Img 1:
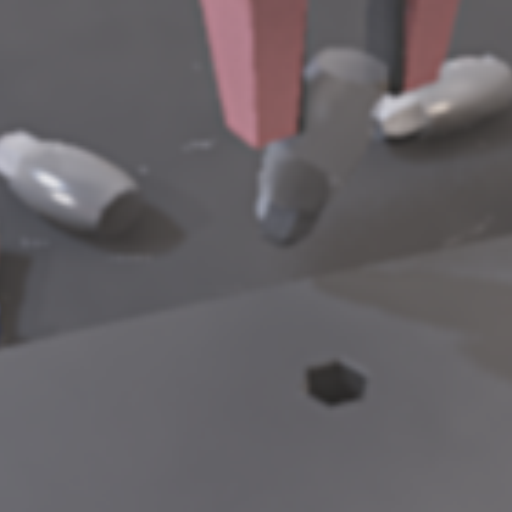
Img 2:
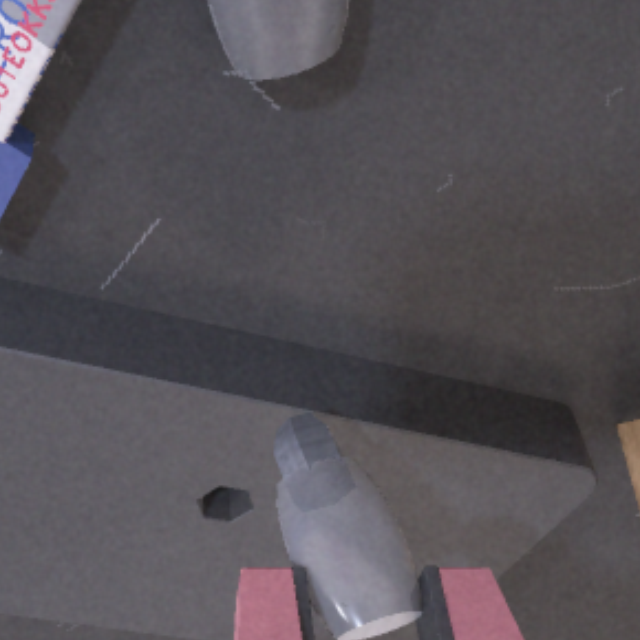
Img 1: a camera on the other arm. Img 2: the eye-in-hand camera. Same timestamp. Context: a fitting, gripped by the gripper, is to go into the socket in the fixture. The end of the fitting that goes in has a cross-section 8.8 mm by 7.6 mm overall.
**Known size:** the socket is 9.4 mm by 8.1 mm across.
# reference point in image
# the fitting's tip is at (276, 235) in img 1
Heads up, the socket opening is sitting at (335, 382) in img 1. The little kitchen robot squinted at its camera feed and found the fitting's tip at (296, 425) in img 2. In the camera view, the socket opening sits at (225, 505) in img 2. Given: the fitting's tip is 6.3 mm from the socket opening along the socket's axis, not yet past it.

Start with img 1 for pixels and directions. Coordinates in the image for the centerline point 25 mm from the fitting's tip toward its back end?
(340, 94)
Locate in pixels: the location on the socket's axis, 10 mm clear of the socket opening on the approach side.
(337, 324)
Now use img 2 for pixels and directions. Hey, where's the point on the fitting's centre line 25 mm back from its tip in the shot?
(365, 592)
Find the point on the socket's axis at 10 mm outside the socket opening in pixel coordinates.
(228, 554)
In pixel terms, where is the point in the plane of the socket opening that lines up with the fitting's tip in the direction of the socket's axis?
(291, 391)
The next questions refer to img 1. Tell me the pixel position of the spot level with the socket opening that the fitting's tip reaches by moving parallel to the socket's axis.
(276, 270)
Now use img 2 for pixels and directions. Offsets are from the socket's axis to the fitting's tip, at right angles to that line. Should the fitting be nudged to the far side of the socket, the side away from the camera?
Yes
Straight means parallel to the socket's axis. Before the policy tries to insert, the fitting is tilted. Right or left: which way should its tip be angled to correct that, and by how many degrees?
Right, 14.2 degrees
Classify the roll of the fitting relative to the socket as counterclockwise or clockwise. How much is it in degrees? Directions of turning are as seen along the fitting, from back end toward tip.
Counterclockwise, 14.9 deg
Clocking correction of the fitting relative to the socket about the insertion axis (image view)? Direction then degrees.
CW 14.9 deg
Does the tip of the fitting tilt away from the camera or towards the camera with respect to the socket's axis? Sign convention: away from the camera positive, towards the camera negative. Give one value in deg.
-14.4
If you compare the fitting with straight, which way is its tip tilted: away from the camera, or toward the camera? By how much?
Toward the camera, 14.4 degrees
